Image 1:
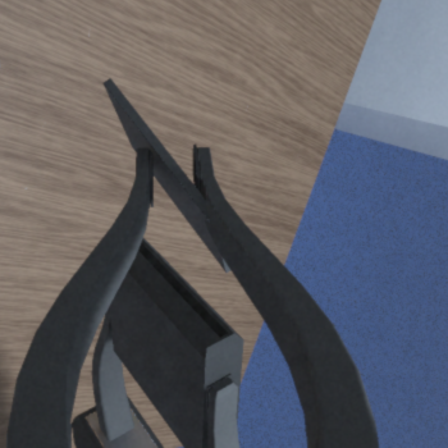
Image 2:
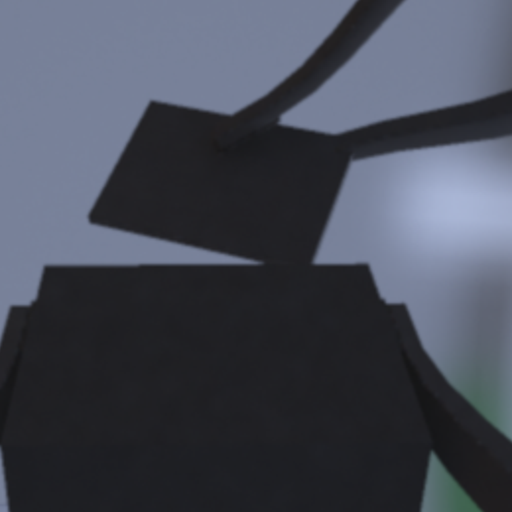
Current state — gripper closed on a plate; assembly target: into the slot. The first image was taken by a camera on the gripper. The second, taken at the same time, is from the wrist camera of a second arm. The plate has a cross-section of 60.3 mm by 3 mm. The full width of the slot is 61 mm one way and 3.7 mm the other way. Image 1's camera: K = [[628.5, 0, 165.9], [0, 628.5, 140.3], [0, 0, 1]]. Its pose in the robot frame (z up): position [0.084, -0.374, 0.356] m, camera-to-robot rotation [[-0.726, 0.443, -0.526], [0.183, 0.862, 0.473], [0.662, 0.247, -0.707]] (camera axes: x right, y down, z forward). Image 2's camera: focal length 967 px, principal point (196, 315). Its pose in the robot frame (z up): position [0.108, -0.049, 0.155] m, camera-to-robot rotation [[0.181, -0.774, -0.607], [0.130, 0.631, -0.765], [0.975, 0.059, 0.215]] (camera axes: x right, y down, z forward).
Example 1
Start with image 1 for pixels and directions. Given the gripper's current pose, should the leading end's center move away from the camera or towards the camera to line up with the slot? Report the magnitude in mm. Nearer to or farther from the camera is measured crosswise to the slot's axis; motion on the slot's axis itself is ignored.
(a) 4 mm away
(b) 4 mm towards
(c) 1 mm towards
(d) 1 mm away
b
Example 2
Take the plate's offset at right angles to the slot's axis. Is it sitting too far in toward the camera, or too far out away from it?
Too far out away from it
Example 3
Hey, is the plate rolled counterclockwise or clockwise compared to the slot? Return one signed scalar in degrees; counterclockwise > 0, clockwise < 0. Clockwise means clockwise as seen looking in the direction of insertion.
-2
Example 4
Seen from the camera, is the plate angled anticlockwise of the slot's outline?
No
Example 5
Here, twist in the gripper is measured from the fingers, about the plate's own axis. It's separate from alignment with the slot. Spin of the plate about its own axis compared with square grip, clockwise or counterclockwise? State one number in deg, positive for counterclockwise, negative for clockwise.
+32
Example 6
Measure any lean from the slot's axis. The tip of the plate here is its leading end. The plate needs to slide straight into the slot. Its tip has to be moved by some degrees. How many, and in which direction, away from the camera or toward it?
32 degrees, toward the camera.
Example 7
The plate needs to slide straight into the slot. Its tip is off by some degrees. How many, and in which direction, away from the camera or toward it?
32 degrees, away from the camera.
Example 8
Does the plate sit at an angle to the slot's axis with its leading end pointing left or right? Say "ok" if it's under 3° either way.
right
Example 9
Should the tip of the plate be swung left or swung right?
It should be swung left.
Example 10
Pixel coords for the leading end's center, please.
(179, 204)
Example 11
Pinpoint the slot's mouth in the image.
(175, 283)
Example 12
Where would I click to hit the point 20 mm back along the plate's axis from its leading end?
(171, 181)
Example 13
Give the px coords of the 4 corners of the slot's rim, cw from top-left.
(130, 242), (138, 238), (228, 333), (220, 337)
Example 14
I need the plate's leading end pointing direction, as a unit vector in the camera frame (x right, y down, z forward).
[0.16, 0.46, 0.87]
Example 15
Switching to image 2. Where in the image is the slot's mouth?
(209, 300)
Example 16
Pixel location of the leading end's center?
(195, 244)
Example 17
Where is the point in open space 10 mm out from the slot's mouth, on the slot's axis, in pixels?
(208, 278)
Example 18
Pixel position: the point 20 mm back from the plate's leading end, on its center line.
(221, 187)
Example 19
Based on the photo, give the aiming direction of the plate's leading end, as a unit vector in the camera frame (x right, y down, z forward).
[-0.35, 0.79, -0.50]
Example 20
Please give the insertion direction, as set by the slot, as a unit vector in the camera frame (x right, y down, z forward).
[0.02, 0.52, -0.85]
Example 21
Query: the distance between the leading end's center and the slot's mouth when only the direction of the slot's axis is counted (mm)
34
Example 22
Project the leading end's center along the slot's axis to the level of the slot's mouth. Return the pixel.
(198, 314)
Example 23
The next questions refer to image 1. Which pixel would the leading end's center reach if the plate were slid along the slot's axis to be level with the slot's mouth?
(179, 276)
